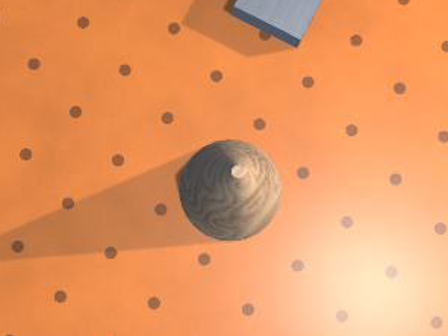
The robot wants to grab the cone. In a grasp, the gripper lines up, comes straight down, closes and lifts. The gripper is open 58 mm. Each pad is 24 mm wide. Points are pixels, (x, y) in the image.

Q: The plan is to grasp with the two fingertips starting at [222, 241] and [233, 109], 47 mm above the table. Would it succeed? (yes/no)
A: yes
